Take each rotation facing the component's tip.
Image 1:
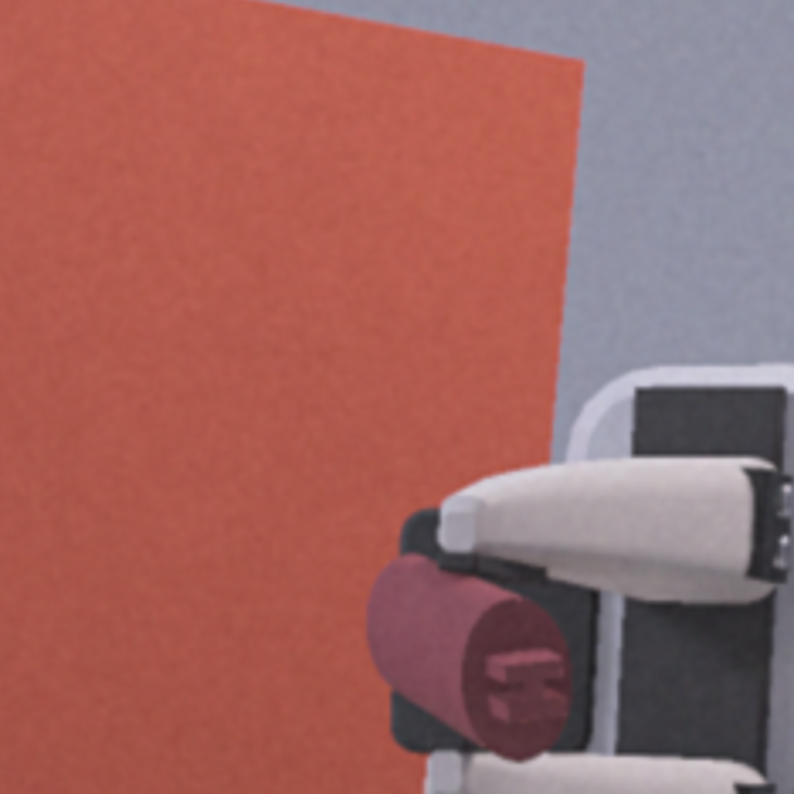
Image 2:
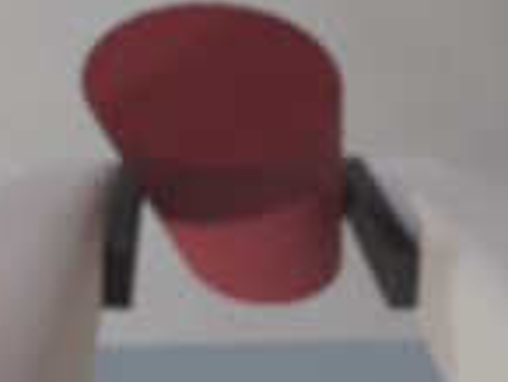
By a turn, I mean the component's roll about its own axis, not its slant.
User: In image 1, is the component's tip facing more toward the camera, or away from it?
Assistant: toward
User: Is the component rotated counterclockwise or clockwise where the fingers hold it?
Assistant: counterclockwise
